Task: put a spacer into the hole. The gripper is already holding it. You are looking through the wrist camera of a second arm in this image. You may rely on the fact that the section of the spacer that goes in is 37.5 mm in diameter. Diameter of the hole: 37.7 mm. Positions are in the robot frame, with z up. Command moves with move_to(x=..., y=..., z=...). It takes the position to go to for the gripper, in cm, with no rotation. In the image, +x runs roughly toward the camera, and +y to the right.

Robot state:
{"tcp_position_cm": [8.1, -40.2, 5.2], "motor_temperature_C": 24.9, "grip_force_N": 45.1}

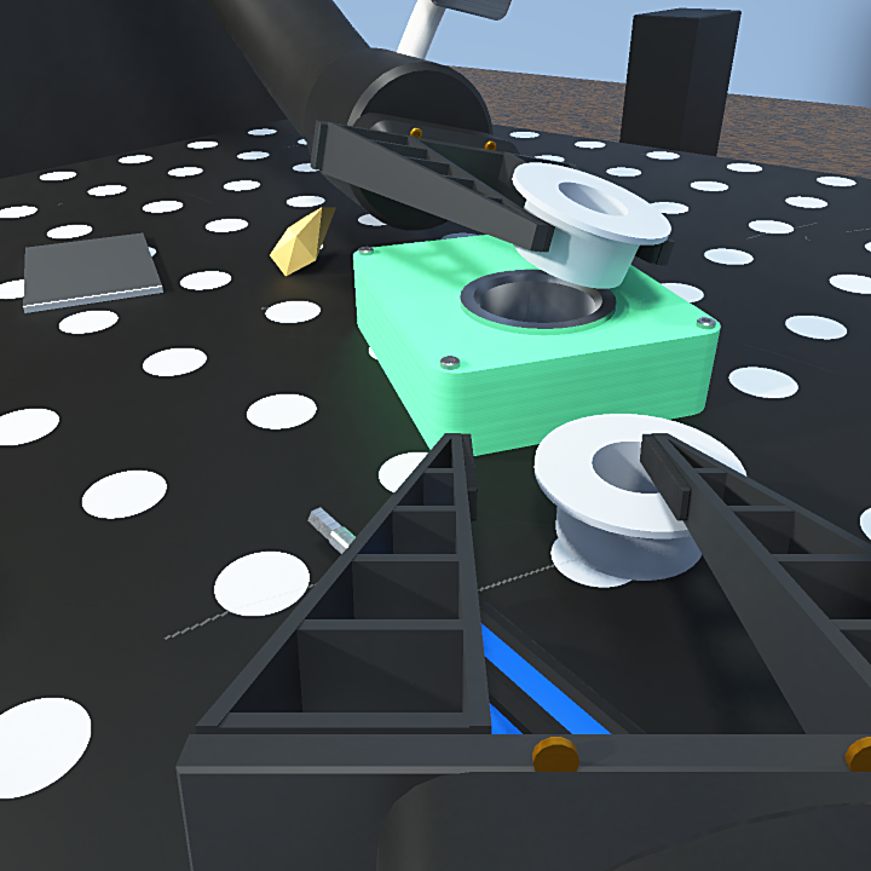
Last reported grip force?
45.1 N
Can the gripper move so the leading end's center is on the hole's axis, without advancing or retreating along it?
move_to(x=8.1, y=-41.1, z=5.2)
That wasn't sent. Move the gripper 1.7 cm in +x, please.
move_to(x=9.8, y=-40.2, z=5.2)
